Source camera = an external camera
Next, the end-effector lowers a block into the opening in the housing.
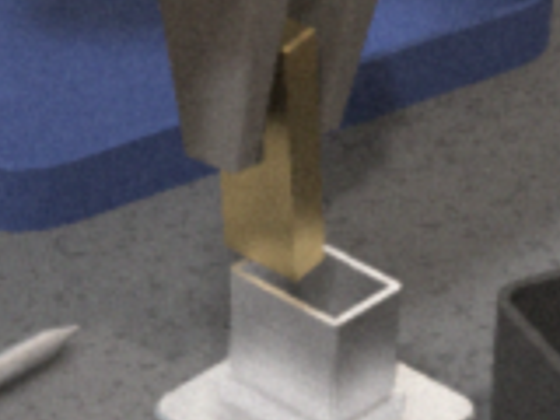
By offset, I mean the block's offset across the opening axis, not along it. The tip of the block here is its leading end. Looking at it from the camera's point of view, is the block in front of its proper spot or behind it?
behind
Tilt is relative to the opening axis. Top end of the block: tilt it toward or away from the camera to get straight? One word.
away
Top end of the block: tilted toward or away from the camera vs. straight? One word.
toward
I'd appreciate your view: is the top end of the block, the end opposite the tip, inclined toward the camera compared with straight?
Yes
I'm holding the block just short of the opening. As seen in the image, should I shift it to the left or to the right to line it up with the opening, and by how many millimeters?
To the right, 8.0 mm
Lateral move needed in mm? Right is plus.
8.0 mm
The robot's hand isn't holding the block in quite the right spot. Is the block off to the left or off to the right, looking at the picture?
It's off to the left.
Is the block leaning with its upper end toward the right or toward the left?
Its upper end is leaning toward the left.
